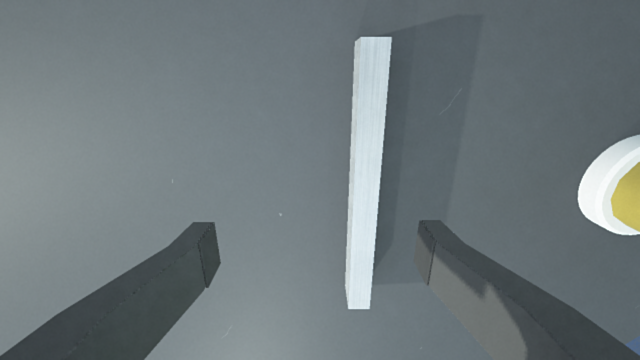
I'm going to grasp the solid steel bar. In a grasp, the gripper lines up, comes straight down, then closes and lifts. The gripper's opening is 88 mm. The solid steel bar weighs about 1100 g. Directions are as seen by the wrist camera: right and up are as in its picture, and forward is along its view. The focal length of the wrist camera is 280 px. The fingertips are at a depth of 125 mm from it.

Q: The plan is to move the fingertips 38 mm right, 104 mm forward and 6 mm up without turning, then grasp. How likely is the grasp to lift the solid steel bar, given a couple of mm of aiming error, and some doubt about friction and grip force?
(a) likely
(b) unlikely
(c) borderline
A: c

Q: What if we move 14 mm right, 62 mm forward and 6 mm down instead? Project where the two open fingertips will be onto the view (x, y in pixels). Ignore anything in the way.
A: (273, 230) and (405, 229)

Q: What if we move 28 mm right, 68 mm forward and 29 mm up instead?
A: (295, 178) and (423, 177)
